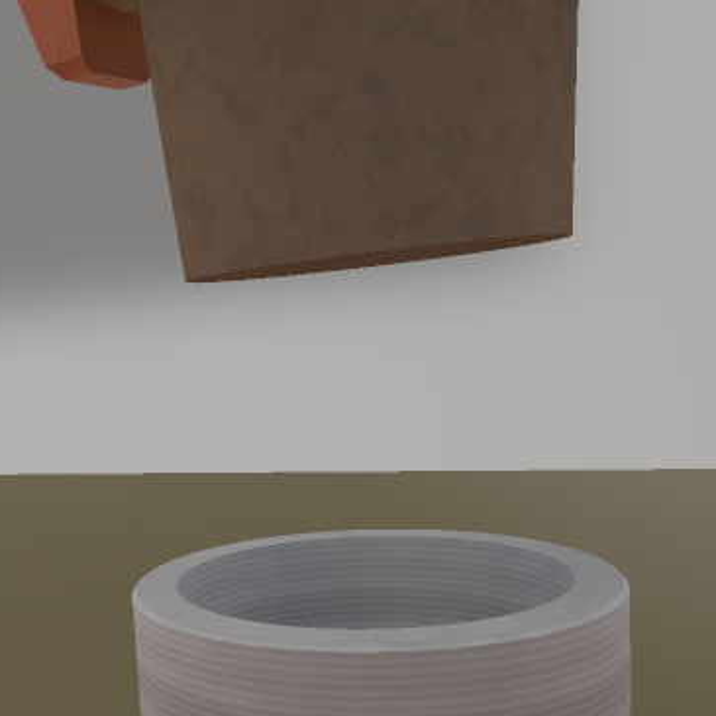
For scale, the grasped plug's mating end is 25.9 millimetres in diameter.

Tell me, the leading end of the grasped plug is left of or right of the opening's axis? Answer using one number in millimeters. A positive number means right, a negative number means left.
1.0
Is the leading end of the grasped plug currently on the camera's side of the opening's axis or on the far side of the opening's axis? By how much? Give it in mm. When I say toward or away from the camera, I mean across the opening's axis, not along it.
camera's side, 4.3 mm
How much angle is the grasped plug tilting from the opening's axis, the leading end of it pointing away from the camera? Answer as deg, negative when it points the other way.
-1
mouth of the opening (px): (367, 575)
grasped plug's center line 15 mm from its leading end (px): (352, 15)
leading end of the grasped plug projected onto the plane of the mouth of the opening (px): (383, 590)
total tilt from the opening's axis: 2°
